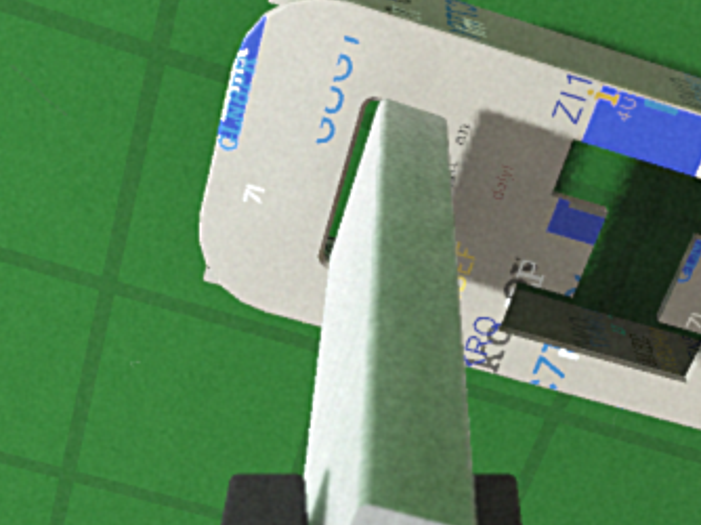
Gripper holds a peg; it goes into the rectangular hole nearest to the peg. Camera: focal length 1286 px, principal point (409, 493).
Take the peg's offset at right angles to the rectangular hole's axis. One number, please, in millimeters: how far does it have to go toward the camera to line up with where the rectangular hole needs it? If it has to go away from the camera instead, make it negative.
-5.5 mm
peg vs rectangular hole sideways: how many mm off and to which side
1.9 mm, right
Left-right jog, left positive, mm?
1.9 mm
